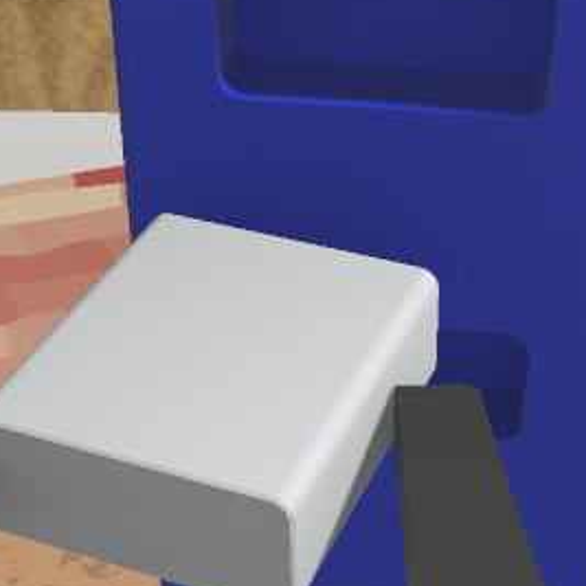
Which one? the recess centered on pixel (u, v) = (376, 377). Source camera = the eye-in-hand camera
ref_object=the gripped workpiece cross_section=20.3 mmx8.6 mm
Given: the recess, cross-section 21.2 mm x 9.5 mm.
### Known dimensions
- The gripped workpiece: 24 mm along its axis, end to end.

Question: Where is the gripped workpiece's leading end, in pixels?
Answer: (293, 292)

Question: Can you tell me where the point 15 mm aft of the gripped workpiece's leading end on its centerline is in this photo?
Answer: (194, 426)

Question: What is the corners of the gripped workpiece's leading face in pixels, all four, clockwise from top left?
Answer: (153, 208), (440, 269), (436, 378), (162, 312)

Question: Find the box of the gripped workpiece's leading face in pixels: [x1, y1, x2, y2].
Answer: [153, 208, 440, 378]

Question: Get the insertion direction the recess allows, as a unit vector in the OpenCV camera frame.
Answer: [0.16, -0.55, 0.82]

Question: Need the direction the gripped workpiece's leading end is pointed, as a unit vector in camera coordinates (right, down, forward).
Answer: [0.39, -0.53, 0.75]

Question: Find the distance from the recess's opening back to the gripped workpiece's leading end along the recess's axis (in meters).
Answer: 0.0036

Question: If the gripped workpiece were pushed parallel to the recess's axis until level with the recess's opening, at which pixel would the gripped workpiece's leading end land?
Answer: (302, 263)

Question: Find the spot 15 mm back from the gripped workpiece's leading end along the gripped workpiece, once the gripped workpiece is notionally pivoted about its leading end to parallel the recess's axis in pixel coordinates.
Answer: (252, 434)

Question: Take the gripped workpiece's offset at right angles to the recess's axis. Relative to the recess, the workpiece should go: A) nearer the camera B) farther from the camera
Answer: B

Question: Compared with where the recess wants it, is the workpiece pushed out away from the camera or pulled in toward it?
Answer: Pulled in

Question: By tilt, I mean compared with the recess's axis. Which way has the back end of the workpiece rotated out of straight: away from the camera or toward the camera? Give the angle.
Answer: Away from the camera, 3°

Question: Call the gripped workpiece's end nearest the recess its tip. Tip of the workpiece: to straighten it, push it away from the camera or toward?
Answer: Away

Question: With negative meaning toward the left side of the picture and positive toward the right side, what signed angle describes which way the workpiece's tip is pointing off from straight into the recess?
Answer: +13°

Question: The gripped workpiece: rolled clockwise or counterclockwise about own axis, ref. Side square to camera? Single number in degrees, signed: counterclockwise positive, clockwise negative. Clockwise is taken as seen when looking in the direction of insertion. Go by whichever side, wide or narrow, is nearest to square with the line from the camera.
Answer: 31
